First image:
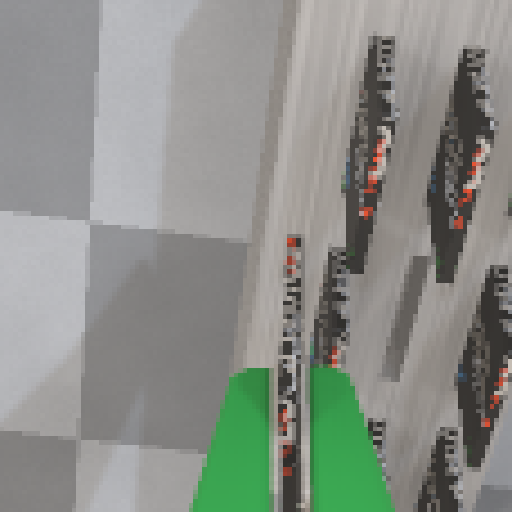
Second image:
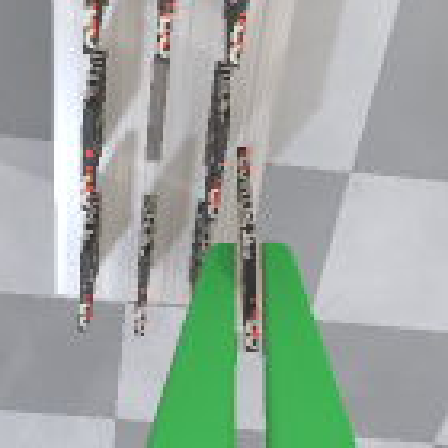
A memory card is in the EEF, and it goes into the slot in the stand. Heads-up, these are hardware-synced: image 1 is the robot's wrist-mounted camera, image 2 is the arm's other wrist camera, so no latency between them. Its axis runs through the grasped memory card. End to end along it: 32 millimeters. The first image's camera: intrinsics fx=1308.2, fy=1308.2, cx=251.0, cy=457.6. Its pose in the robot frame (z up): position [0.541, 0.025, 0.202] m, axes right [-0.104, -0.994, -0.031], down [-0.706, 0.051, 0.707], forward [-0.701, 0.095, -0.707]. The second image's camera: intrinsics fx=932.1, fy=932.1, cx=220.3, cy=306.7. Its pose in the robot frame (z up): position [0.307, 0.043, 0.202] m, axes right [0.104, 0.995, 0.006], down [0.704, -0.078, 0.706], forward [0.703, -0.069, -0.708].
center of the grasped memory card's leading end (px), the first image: (296, 303)
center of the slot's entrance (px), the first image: (404, 321)
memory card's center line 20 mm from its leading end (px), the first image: (291, 396)
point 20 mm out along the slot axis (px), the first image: (411, 407)
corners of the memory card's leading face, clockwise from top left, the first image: (288, 234), (303, 234), (303, 366), (289, 366)
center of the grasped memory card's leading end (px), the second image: (242, 196)
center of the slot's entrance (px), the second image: (157, 110)
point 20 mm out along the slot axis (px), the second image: (152, 170)
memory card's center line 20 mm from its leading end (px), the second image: (247, 262)
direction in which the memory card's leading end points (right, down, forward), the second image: [-0.03, -0.71, 0.71]
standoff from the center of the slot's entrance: 0.012 m
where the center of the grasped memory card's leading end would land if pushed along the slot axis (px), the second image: (241, 161)
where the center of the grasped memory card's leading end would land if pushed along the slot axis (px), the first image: (296, 254)
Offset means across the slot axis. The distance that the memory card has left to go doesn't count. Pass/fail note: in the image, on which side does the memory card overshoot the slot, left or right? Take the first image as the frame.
Left
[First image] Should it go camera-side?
No.
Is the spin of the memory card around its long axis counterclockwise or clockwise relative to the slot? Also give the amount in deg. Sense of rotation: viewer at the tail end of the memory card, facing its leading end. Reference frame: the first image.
8.5° counterclockwise
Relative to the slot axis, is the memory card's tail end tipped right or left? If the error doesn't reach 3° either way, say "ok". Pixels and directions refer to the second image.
ok
